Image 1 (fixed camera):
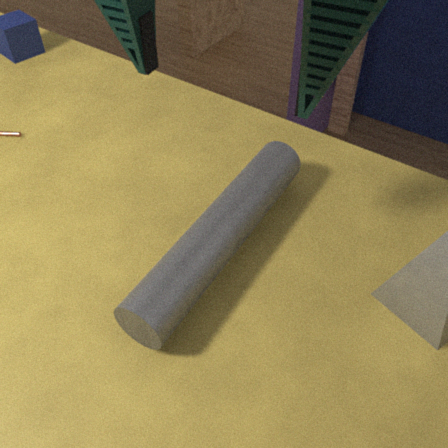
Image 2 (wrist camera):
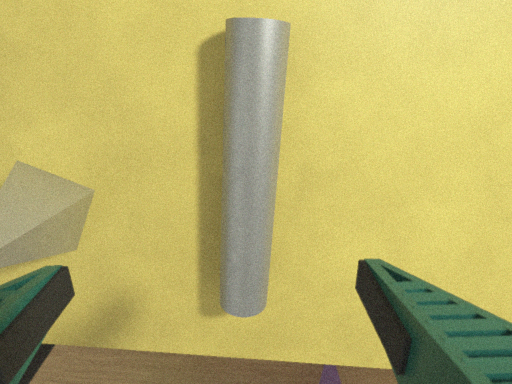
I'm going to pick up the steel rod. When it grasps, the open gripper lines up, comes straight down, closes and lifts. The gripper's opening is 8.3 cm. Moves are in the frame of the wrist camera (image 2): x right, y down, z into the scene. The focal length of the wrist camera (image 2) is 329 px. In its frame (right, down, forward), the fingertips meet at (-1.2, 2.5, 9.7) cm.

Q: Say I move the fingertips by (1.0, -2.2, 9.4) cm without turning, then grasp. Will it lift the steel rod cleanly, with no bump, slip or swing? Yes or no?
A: No

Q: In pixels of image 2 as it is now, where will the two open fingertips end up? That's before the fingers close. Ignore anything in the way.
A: (181, 198) and (324, 195)

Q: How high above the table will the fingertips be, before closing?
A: 4.7 cm
